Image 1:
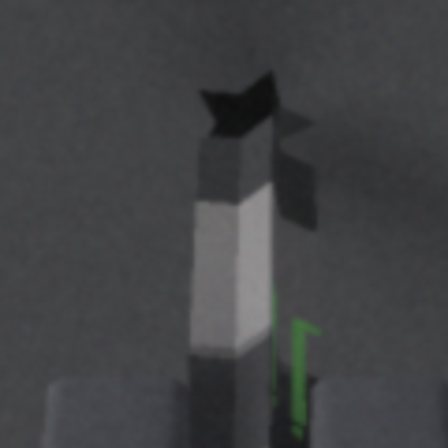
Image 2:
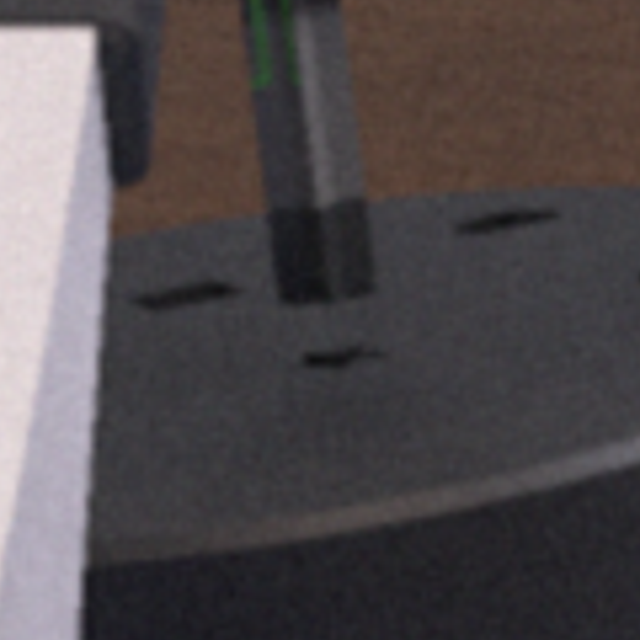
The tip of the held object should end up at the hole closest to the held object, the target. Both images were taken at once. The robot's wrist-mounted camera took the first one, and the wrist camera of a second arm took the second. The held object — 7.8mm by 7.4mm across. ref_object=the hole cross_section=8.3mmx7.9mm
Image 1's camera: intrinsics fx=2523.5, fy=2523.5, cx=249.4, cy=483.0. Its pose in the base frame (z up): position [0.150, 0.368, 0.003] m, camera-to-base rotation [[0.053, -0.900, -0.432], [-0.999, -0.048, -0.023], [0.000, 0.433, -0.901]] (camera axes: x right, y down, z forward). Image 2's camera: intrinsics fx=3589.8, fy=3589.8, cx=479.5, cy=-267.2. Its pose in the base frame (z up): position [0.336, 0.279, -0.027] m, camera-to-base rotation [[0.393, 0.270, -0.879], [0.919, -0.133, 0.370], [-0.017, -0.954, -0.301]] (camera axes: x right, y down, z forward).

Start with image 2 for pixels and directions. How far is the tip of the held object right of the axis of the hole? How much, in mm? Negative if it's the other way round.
0.0
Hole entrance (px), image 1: (251, 122)
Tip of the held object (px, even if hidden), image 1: (251, 163)
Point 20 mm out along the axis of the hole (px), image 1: (251, 305)
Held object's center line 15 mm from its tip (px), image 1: (249, 303)
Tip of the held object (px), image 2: (327, 298)
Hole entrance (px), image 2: (335, 358)
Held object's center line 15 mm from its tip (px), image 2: (302, 108)
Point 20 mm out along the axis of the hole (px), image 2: (300, 106)
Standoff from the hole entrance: 4.8 mm
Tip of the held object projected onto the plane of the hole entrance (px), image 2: (335, 358)
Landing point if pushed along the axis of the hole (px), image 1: (251, 122)
